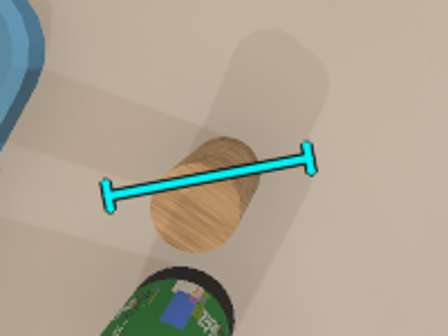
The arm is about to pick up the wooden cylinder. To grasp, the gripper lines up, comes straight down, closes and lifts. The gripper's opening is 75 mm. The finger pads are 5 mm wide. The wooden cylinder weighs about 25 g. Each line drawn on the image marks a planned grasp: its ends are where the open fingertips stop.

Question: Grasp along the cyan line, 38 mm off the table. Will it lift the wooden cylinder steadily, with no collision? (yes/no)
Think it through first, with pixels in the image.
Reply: Open fingertips: (108, 196) and (308, 158)
Way in: clear.
The fingers overlap it by 19 mm from their tips.
Width at the pads: 29 mm
Once gripped, the pads press on it about 20° from head-on.
Weight: about 25 g
Center of mass: (211, 188), 6 mm horizontally from the middle of where it's gripped
The pads can hold that.
Answer: yes
